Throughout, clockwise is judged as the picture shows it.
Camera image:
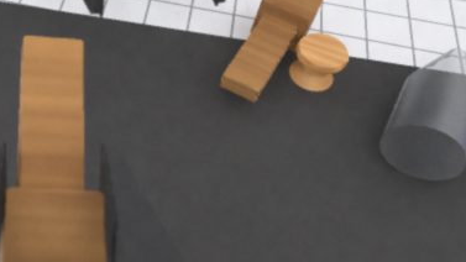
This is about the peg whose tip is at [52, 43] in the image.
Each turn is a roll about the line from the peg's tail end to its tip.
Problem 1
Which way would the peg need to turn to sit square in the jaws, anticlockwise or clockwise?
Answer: Anticlockwise
